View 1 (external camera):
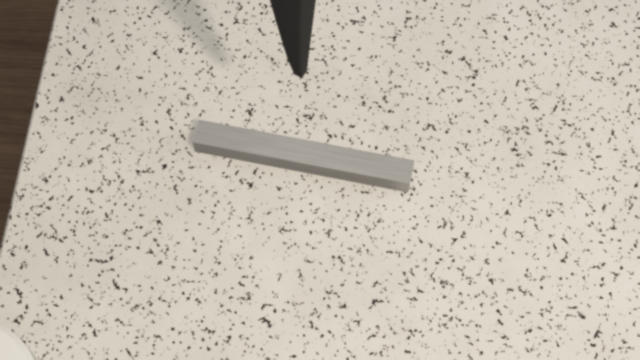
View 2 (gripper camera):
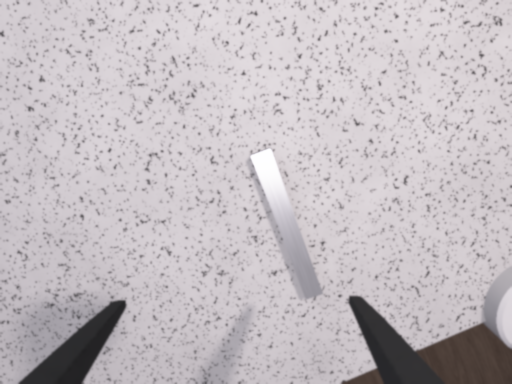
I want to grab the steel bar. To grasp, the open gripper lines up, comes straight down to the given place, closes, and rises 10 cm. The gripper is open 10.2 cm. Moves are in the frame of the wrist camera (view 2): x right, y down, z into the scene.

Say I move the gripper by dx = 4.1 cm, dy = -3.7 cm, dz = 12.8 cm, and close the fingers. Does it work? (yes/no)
yes

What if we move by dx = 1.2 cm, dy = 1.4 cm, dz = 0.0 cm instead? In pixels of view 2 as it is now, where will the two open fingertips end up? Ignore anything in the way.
[152, 334] and [375, 330]

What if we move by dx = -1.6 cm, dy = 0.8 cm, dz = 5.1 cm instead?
[132, 288] and [298, 285]
